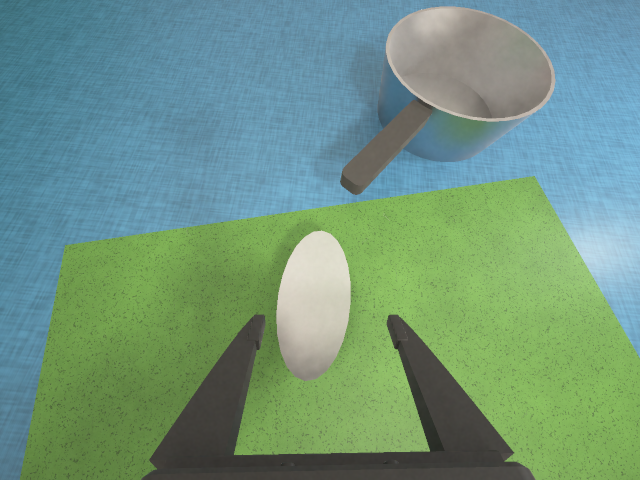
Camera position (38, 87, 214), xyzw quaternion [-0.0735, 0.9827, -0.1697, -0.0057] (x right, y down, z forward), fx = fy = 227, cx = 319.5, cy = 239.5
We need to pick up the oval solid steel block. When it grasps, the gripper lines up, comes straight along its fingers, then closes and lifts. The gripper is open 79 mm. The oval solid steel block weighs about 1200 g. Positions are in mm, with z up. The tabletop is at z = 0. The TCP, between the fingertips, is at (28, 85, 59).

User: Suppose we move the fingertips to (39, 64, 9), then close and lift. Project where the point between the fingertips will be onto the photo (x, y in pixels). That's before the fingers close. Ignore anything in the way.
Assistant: (314, 293)

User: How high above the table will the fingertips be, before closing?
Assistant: 9 mm

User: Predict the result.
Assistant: It's held firmly, and lifts cleanly.
